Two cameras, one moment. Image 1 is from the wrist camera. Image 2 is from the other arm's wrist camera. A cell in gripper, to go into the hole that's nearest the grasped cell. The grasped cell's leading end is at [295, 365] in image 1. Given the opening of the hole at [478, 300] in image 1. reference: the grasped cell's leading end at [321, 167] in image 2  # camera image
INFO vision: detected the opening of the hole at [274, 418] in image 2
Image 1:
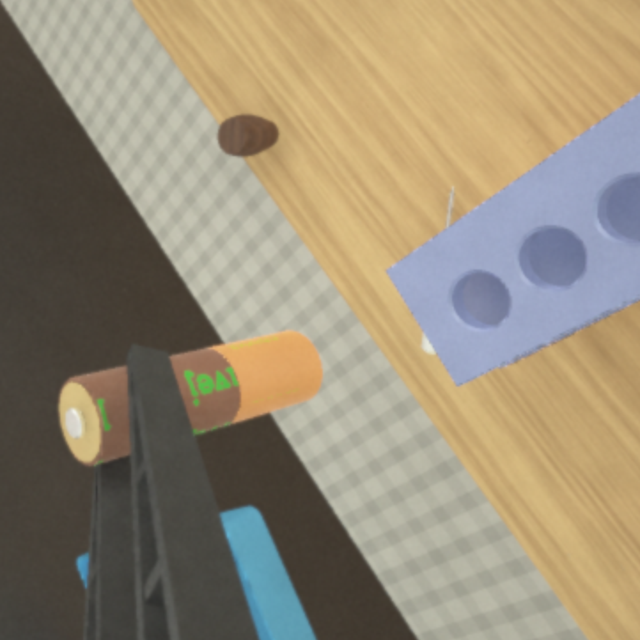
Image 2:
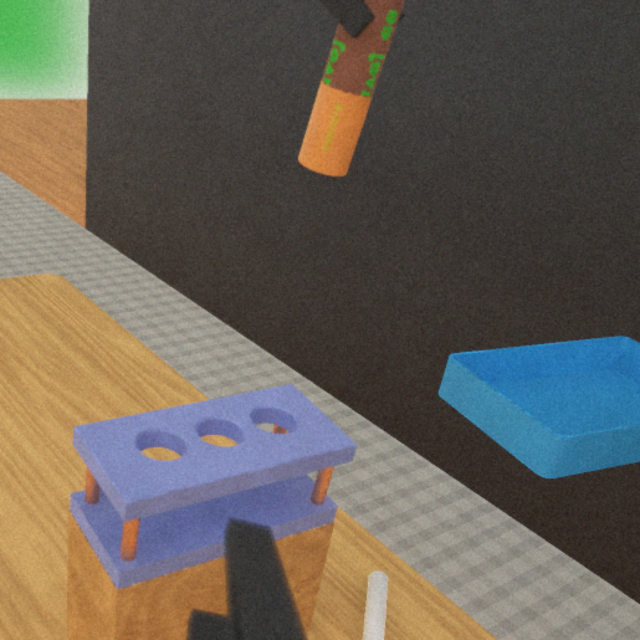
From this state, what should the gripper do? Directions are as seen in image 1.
Tilt the cell's back end 5° towards the camera, pivoting on its tip. Shift the cell 2.5 mm up in the image and 1.9 mm away from the camera. Then guide it straight in.
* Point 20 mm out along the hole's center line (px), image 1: [443, 310]
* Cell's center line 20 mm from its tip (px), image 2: [345, 93]
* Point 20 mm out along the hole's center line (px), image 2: [286, 369]
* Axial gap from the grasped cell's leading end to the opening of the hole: 85.4 mm
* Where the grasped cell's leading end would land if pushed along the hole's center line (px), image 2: [267, 414]
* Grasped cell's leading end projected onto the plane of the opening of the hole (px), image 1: [488, 307]
